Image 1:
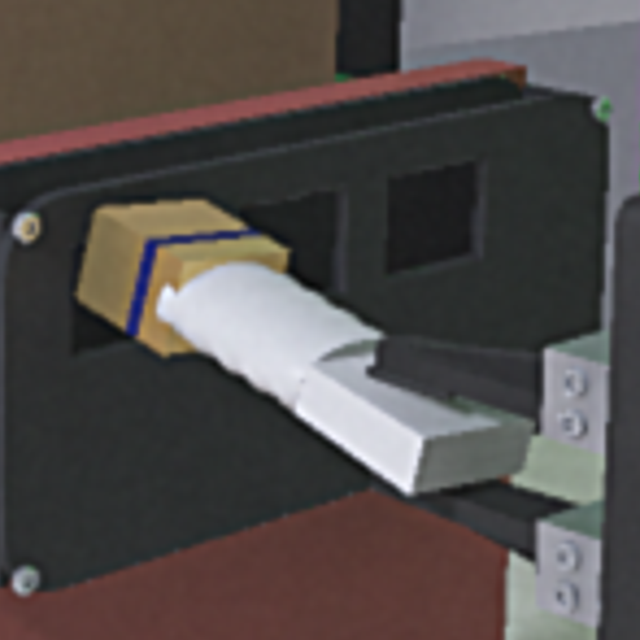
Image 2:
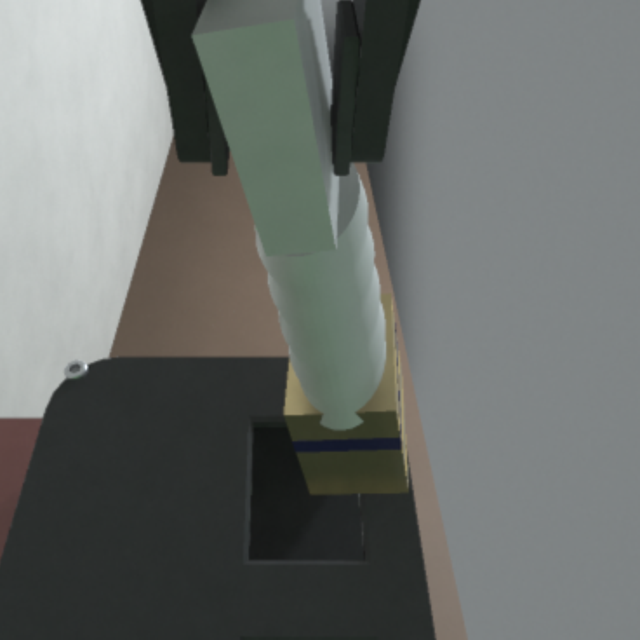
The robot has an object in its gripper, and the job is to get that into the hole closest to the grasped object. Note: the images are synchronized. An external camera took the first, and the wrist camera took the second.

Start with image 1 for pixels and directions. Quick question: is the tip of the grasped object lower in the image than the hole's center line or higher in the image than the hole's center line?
Higher

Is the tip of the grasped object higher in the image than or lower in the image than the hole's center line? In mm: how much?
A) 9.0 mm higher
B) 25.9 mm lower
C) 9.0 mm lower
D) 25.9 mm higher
A

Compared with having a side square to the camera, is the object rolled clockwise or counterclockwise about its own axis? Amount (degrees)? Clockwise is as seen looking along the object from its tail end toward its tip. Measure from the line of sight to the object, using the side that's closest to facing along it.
Counterclockwise, 28°

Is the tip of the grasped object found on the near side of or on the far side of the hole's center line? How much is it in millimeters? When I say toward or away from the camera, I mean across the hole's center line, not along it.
Near side, 11.1 mm

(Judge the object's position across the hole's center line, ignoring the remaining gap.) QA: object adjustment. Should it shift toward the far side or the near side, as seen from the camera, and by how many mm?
Far side, 11.1 mm

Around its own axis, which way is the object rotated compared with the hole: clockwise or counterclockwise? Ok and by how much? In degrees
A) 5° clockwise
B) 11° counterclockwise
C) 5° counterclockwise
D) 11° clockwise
A

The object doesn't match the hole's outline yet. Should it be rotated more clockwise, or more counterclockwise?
It should be rotated more counterclockwise.

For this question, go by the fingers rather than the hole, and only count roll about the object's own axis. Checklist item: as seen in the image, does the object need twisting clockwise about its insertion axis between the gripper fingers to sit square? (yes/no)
No

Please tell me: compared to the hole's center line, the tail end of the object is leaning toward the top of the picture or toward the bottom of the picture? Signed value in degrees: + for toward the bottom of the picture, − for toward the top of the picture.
12

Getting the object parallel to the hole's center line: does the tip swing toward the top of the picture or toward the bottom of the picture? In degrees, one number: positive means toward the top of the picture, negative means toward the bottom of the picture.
-12
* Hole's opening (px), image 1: (133, 289)
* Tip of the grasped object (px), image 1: (136, 246)
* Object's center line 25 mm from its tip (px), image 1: (211, 292)
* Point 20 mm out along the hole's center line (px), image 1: (195, 307)
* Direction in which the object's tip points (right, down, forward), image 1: [-0.71, -0.35, 0.62]
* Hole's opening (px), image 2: (304, 483)
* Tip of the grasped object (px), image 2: (359, 436)
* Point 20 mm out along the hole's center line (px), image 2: (307, 436)
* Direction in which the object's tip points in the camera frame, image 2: [0.20, 0.75, 0.63]
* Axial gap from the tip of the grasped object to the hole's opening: 8.7 mm
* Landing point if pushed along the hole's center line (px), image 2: (356, 455)
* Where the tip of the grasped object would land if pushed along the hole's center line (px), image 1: (110, 239)
